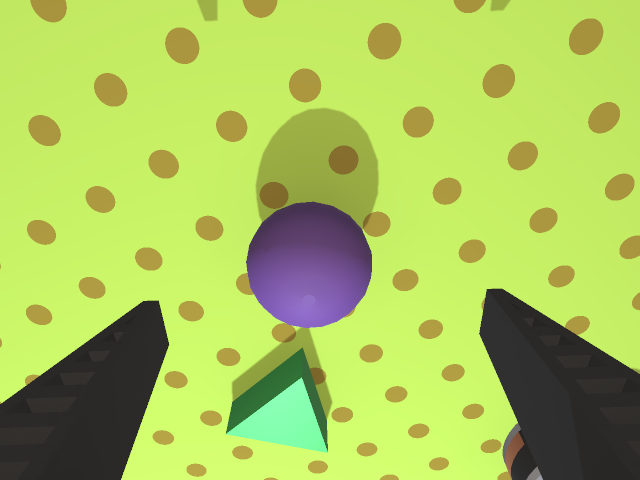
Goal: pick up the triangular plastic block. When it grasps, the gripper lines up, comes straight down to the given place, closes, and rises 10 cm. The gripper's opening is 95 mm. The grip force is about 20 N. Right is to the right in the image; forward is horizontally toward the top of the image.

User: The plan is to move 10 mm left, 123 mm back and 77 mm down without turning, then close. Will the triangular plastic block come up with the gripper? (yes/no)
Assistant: yes
